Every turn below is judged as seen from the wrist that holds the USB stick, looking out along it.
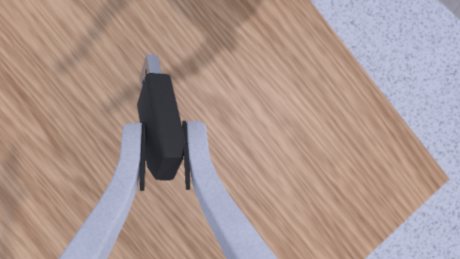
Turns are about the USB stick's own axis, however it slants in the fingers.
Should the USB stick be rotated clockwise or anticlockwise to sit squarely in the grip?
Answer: anticlockwise

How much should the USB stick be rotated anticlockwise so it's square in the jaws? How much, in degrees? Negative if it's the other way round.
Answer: 16
